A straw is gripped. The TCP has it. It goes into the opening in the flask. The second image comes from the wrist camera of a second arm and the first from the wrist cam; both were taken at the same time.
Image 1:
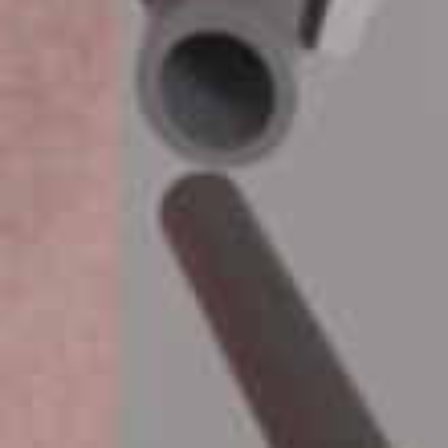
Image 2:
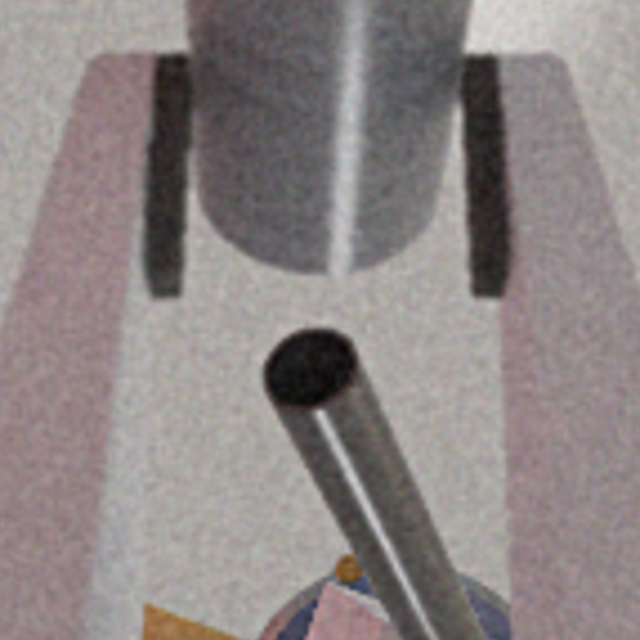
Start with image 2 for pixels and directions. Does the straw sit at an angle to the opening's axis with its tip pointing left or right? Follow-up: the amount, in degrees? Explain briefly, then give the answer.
Tip at (309, 368)
50 mm back along its center line: (434, 619)
If it were straight, that would be at (295, 602)
The difference has a component of 138.5 px right
At about 9.08 px/mm, that's 138.5 / 9.08 = 15.3 mm
Its tail end leans asin(15.3 / 50) = 18° that way, so its tip points left
Answer: 18° left
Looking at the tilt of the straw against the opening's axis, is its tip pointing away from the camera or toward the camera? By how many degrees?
2° away
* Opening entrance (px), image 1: (217, 92)
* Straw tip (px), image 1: (203, 215)
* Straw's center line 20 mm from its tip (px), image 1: (264, 326)
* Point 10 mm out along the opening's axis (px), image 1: (212, 131)
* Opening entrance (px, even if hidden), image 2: (318, 175)
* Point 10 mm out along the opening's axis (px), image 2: (313, 258)
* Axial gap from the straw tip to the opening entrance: 27.0 mm
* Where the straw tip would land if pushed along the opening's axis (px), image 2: (321, 167)
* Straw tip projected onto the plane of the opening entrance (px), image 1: (218, 98)
